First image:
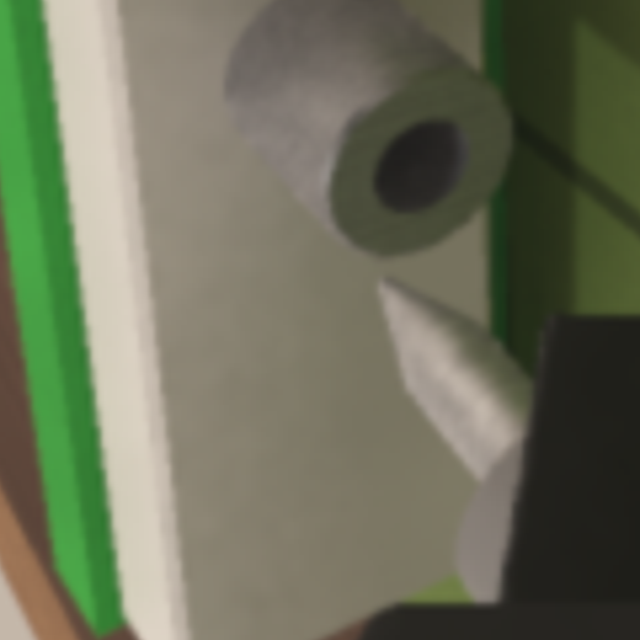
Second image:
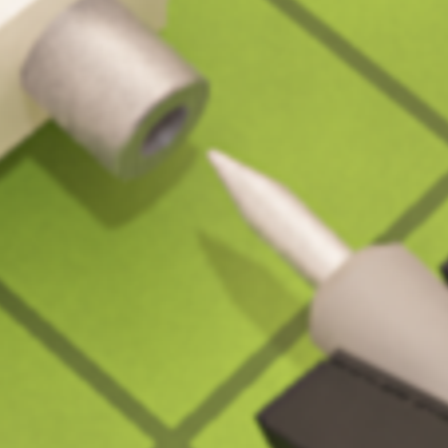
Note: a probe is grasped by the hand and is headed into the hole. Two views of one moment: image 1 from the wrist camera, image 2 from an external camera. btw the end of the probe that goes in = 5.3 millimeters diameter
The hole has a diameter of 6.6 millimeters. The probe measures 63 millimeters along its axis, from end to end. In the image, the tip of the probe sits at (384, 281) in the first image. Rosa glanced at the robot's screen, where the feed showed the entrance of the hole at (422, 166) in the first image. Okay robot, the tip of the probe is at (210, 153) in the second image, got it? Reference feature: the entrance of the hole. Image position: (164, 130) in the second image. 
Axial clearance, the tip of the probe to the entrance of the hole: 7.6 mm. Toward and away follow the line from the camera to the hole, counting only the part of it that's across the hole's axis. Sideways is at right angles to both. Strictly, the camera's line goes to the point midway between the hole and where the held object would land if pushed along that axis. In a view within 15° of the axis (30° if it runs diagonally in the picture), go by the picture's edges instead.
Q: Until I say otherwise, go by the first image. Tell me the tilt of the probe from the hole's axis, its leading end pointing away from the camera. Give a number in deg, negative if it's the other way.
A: -1
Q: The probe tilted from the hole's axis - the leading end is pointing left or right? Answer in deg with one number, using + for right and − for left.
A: 2
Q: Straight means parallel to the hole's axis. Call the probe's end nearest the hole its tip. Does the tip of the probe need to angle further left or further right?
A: Further left
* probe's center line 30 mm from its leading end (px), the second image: (426, 359)
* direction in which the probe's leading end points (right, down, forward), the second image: [-0.64, -0.65, 0.40]
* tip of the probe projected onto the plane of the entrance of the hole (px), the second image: (157, 103)
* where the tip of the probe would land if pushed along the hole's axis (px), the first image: (325, 218)
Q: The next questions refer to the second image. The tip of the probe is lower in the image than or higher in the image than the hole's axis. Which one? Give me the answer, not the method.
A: higher
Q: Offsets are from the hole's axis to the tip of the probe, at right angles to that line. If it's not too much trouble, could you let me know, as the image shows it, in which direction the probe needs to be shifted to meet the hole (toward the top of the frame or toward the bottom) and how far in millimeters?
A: Toward the bottom of the frame, 1.4 mm
